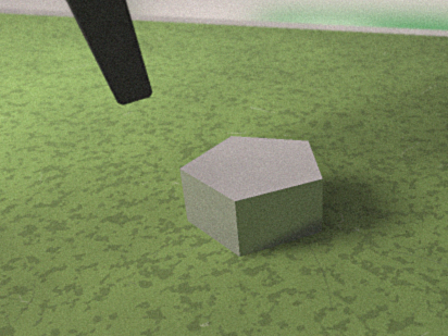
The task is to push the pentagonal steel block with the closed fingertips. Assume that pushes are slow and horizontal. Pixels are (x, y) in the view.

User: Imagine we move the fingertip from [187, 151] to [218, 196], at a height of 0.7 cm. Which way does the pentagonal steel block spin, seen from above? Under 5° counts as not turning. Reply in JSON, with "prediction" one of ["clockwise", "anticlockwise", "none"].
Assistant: {"prediction": "anticlockwise"}
